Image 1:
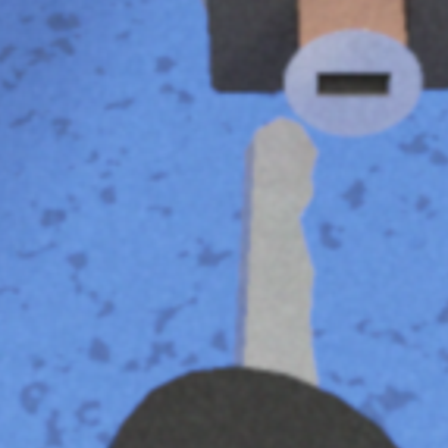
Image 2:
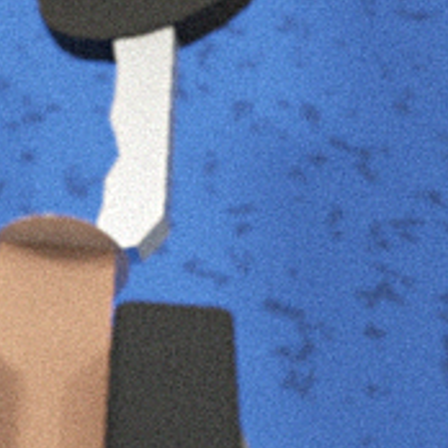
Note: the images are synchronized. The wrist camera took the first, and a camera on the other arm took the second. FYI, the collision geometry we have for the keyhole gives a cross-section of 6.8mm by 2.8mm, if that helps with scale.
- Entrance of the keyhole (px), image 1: [353, 84]
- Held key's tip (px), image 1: [285, 129]
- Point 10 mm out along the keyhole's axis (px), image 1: [356, 158]
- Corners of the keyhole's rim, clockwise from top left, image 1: [315, 72], [391, 72], [389, 96], [315, 96]
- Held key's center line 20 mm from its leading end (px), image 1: [280, 292]
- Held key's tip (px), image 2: [128, 255]
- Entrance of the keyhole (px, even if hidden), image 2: [55, 267]
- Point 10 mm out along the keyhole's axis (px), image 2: [64, 186]
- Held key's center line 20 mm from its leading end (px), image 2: [140, 107]
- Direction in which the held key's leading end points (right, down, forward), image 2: [-0.16, 0.70, -0.70]
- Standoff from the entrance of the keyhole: 4.1 mm
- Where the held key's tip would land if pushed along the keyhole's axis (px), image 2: [126, 289]
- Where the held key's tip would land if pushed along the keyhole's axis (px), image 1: [285, 100]
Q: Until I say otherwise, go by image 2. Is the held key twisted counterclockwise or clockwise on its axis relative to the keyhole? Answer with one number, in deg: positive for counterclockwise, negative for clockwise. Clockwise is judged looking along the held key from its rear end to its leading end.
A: -23
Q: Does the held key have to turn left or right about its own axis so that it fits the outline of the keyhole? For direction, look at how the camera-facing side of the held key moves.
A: Right
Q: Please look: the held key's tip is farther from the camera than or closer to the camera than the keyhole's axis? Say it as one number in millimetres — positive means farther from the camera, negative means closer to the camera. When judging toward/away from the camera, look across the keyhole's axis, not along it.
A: 2.1
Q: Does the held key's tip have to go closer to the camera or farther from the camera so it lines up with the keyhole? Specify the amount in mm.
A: 2.1 mm closer
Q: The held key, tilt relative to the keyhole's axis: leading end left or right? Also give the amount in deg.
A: 1° left
